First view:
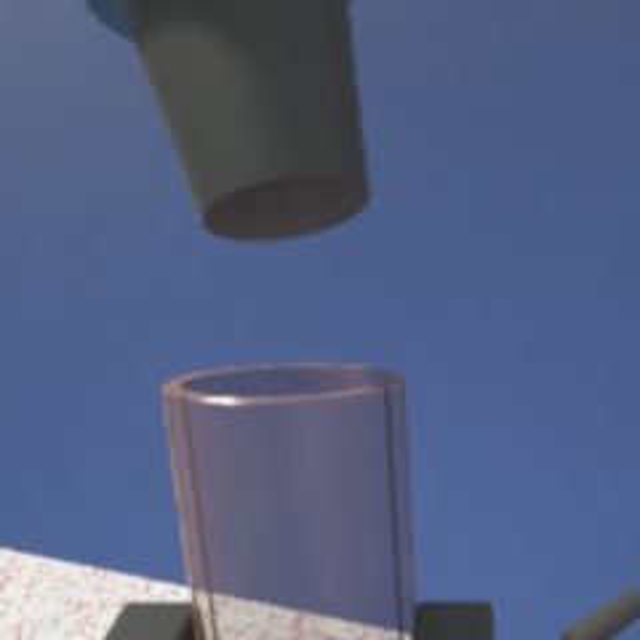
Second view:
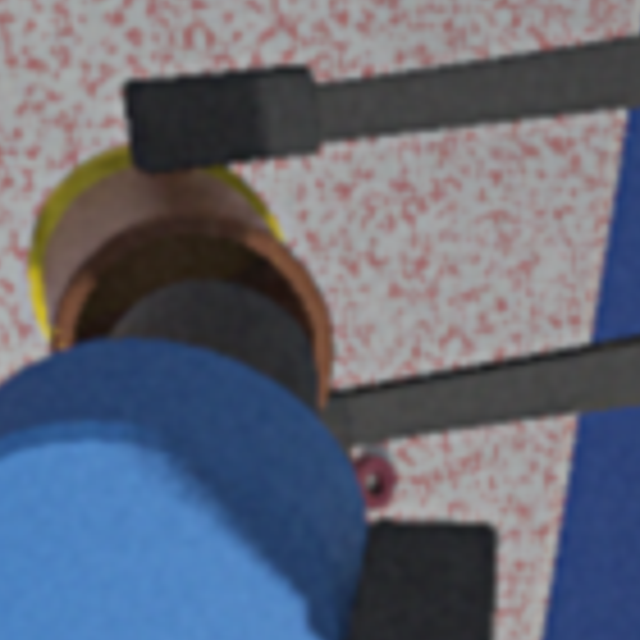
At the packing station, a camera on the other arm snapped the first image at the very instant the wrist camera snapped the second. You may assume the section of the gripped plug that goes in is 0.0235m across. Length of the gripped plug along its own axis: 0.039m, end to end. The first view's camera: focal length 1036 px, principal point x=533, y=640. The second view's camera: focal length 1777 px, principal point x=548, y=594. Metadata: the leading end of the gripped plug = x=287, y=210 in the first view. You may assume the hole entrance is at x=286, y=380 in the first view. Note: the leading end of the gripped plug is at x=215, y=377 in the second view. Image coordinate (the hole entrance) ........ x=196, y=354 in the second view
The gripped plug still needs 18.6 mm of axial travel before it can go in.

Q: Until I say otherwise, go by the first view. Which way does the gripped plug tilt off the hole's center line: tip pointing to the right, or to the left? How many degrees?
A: 9 degrees right

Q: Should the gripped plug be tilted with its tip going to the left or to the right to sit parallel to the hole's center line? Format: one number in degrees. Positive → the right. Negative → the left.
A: -9

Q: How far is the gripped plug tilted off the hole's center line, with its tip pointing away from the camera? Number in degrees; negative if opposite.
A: -20
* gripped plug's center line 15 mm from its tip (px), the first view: x=254, y=73
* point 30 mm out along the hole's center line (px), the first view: x=259, y=96
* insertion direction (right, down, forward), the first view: [0.00, 0.92, 0.38]
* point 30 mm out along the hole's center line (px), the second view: x=230, y=431
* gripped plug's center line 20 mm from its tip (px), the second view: x=173, y=492
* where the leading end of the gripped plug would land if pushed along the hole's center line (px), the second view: x=195, y=334
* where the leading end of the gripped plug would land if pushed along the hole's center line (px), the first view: x=302, y=380
